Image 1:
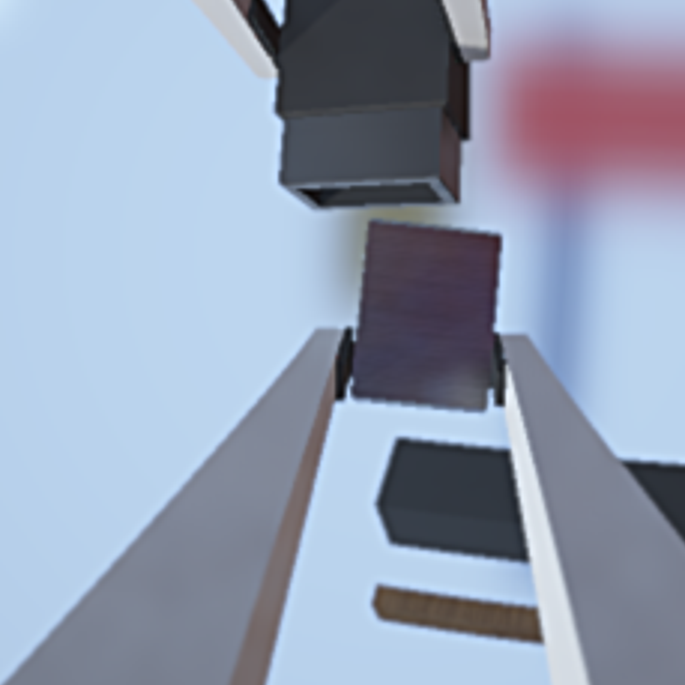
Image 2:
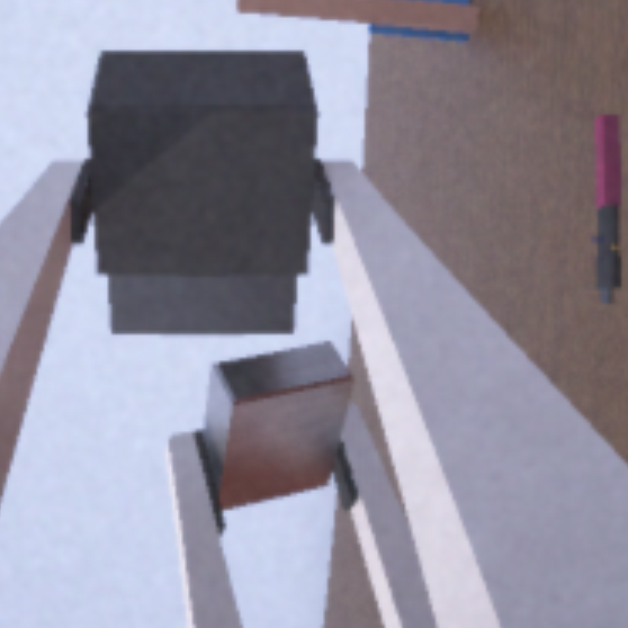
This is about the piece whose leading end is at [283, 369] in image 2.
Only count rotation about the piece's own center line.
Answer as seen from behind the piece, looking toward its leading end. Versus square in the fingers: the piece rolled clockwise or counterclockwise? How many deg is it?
Clockwise, 5°
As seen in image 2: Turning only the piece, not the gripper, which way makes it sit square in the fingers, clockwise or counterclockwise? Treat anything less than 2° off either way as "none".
Clockwise
